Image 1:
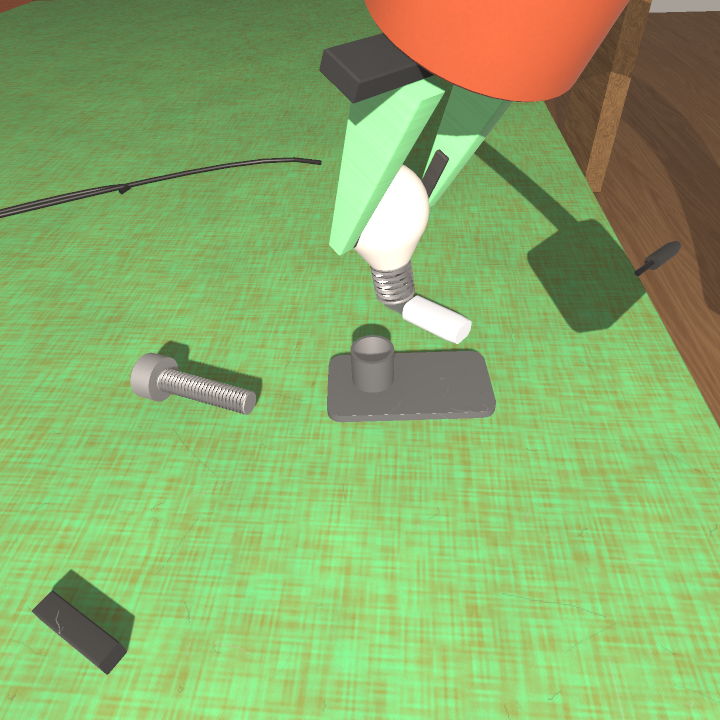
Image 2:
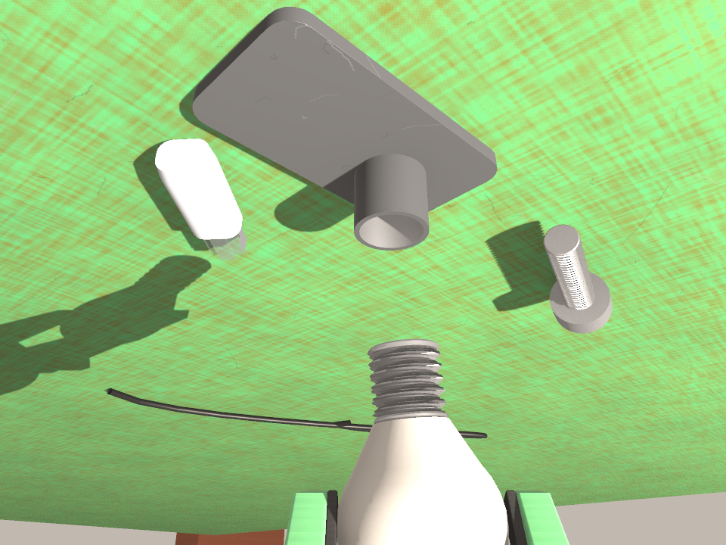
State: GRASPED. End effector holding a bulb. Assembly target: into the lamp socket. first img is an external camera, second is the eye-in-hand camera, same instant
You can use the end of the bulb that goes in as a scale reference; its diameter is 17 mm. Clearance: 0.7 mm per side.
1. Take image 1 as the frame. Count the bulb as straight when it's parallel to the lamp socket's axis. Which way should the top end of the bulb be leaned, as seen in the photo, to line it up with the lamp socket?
Right

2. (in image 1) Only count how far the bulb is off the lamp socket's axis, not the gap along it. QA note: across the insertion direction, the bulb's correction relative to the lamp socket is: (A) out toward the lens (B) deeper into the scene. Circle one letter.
B

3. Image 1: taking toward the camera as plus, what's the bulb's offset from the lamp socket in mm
+11.9 mm

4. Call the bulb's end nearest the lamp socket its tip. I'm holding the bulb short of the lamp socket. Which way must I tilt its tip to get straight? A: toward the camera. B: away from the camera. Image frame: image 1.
B

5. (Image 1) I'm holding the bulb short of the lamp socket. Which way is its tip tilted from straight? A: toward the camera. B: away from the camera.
A

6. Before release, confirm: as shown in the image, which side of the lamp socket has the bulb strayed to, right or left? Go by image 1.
Right
